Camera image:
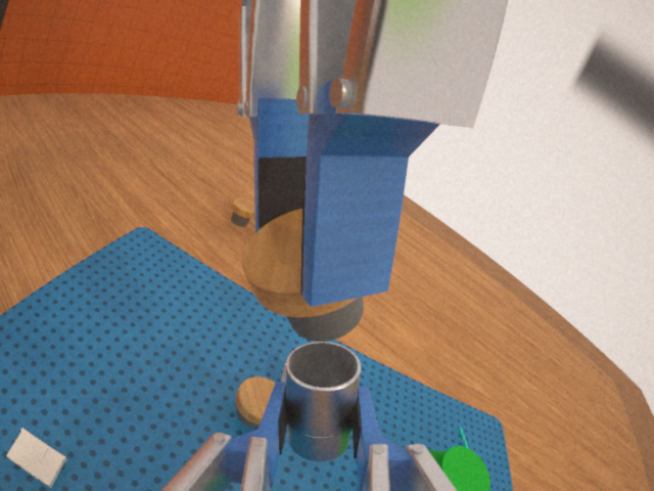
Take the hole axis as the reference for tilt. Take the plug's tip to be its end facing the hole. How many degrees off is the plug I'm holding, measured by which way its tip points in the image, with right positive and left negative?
13°

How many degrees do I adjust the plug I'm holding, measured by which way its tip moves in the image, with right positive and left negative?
-13°

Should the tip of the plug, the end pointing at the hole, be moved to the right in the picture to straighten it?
No

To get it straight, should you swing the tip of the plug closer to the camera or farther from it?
closer

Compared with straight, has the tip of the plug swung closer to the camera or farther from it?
farther

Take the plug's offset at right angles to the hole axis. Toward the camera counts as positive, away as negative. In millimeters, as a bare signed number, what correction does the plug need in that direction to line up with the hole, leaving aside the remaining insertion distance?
-8.5

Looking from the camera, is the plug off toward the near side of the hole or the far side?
Near side
